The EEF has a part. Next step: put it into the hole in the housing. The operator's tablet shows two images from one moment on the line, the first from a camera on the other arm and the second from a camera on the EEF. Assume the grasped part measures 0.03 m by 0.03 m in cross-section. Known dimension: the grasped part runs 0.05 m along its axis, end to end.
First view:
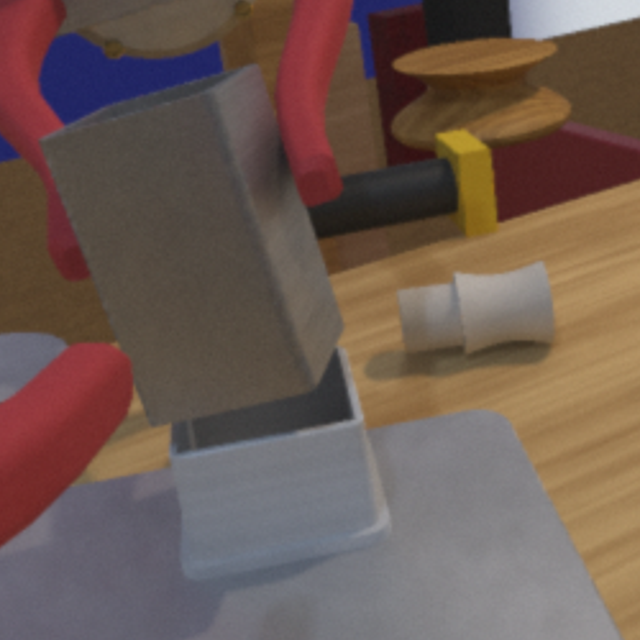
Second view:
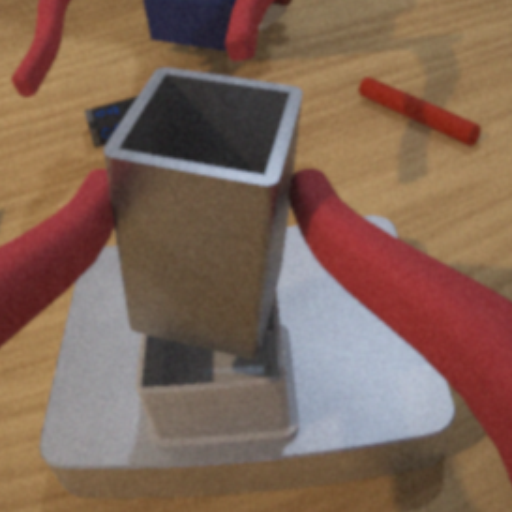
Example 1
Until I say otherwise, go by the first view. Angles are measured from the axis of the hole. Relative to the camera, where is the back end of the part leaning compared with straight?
Away from the camera
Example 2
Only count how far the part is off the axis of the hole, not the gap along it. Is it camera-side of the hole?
Yes.
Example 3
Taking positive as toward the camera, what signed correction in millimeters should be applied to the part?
-5.0 mm
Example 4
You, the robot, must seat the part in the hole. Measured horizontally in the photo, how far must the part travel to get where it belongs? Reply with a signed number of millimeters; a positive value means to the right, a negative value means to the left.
+1.1 mm
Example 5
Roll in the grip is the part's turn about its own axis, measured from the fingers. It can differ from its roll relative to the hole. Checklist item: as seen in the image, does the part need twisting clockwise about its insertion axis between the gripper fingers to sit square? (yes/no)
No
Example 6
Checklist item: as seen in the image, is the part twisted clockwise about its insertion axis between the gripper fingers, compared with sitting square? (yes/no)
Yes
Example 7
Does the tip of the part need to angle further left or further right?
Further left
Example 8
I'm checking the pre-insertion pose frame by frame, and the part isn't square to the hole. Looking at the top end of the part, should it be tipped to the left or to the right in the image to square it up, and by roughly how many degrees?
To the right, about 8°
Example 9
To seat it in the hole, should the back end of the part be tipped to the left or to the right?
right
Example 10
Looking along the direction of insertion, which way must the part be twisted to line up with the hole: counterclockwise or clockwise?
counterclockwise
